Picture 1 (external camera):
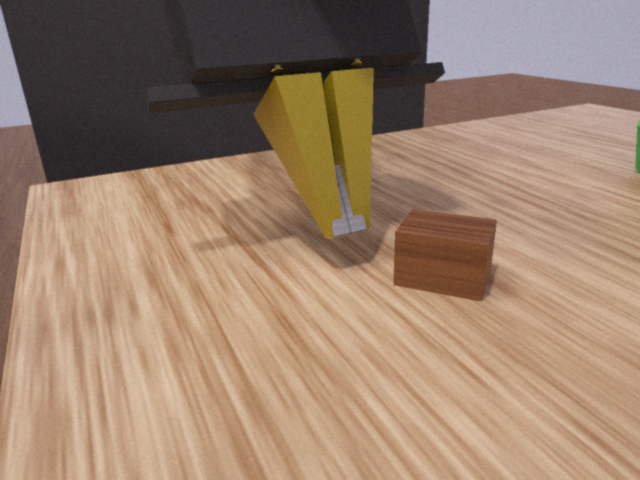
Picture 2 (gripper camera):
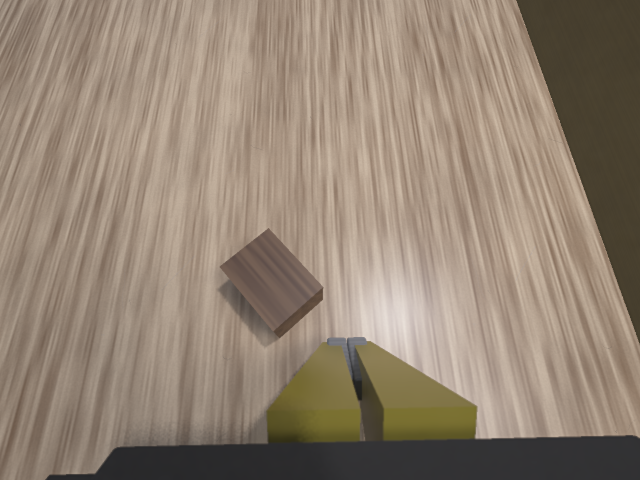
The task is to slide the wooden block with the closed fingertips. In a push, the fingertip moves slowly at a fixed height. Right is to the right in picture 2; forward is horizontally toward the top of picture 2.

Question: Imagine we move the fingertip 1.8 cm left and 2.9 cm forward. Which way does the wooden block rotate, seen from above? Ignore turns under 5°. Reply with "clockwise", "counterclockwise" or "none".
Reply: counterclockwise

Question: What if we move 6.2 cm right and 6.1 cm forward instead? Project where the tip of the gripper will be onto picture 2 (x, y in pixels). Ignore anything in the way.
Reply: [482, 201]

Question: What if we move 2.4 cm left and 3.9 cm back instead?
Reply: [279, 466]
